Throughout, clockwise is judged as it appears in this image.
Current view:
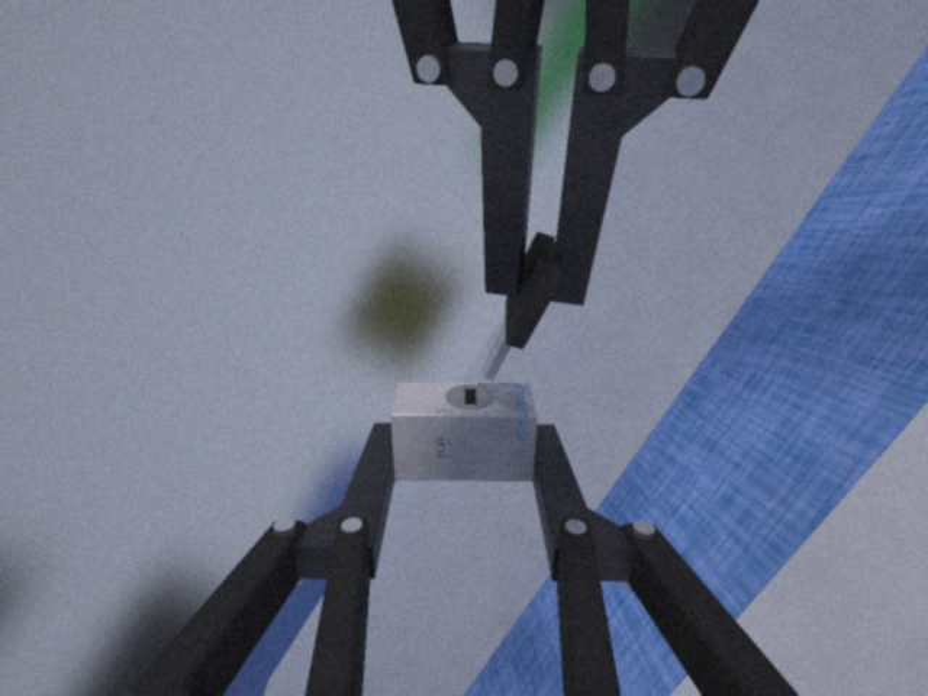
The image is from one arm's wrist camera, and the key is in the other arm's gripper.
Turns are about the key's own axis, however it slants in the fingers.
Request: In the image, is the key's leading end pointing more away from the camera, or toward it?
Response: away

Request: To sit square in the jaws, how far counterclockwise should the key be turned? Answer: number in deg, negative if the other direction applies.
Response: -11

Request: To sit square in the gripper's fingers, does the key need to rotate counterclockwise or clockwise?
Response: clockwise
